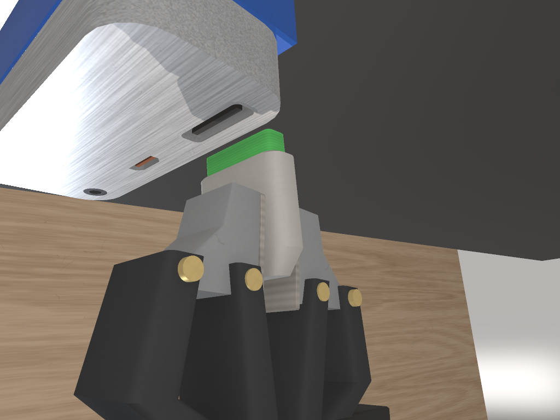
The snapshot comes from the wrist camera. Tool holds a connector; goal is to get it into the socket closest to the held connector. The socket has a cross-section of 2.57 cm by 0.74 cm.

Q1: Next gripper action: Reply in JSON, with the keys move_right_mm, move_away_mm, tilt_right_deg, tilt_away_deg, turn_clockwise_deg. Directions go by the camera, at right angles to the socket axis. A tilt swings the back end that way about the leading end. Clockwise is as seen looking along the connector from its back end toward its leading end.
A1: {"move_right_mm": -7.3, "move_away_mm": 5.2, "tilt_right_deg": -2, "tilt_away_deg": -2, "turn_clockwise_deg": 0}
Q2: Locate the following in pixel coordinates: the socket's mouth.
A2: [216, 124]
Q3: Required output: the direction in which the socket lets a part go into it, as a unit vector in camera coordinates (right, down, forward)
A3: [-0.05, -0.96, 0.28]
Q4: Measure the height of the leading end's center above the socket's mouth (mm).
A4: 9 mm
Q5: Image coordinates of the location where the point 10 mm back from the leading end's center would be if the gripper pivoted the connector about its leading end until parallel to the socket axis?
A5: [243, 181]
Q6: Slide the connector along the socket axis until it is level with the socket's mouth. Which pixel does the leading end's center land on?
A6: [242, 115]
